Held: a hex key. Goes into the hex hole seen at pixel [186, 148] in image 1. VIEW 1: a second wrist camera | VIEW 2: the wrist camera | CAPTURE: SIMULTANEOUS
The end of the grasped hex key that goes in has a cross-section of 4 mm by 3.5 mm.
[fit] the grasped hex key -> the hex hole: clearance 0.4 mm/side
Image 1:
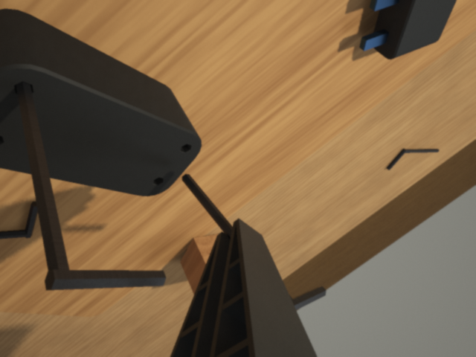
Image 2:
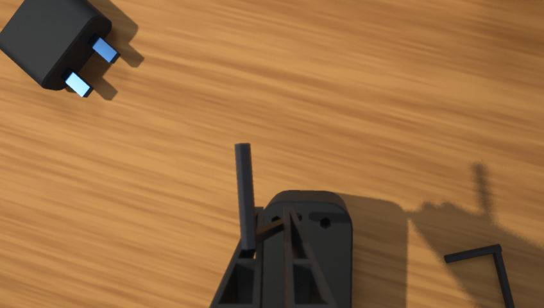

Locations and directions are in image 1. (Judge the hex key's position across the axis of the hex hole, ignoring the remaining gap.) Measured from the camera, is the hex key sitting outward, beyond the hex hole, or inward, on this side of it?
Outward
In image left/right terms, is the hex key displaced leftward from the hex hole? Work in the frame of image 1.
Yes
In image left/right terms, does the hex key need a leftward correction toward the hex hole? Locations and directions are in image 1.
No
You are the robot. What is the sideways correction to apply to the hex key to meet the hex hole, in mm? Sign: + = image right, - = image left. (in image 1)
+5.9 mm
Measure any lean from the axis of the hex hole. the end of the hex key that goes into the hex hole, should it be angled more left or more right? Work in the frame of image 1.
right
